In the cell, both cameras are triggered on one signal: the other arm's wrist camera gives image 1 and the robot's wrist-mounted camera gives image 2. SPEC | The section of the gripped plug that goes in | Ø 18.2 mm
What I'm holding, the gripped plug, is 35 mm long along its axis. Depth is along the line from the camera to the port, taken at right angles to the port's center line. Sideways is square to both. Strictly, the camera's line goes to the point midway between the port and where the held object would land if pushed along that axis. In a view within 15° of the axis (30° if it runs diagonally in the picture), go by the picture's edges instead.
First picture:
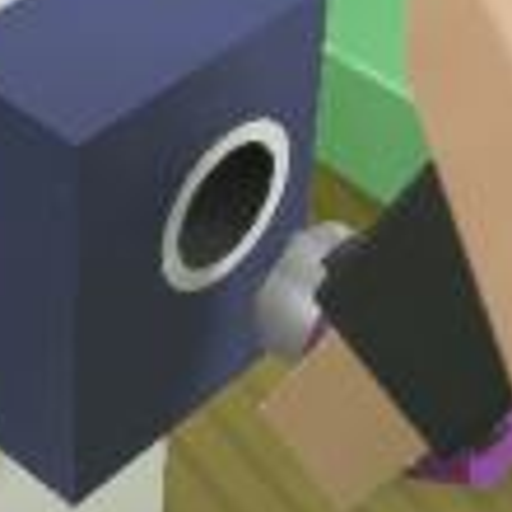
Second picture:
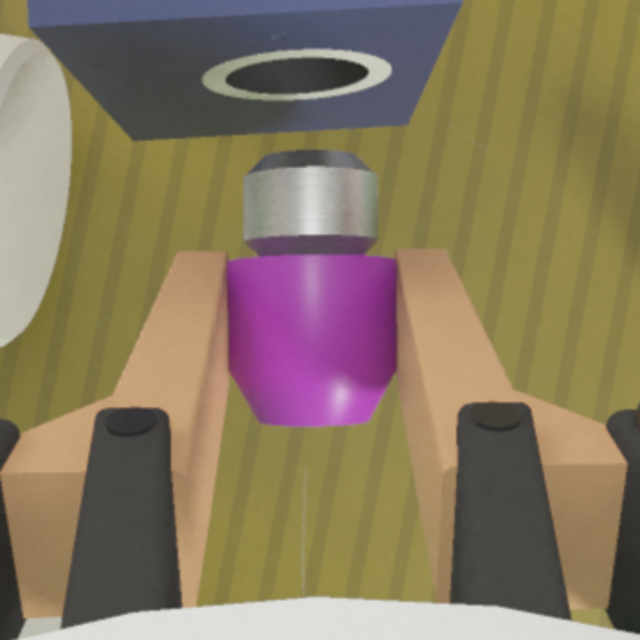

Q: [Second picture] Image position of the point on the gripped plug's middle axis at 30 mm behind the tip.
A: [313, 380]
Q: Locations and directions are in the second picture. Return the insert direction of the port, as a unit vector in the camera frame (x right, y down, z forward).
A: [-0.06, -1.00, 0.03]
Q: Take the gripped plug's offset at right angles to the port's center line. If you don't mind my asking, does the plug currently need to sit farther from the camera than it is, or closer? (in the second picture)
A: closer
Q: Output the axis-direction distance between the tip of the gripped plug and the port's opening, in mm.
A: 10 mm
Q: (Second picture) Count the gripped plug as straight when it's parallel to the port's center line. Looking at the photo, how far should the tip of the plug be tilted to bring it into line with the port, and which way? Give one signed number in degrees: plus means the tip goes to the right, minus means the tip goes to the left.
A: -3°
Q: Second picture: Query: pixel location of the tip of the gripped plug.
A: [310, 158]
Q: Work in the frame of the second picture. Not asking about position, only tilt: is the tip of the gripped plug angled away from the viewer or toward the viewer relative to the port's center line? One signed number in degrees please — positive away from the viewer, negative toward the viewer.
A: 0
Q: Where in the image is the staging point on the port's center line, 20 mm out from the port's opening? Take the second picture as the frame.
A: [306, 230]
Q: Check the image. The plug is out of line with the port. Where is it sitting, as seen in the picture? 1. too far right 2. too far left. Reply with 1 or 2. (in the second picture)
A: 1
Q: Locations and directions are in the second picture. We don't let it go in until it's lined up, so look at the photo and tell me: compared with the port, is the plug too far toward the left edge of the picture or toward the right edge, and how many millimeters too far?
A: Toward the right edge, 1 mm
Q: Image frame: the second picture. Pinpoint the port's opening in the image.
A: [297, 76]
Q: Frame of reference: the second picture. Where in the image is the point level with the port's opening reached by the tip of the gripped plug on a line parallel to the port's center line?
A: [305, 87]
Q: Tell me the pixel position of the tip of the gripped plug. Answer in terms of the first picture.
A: [286, 273]
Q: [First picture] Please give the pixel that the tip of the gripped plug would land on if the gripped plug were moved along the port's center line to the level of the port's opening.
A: [229, 236]
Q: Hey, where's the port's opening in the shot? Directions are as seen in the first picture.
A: [226, 206]
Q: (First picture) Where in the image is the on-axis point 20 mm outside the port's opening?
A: [349, 284]
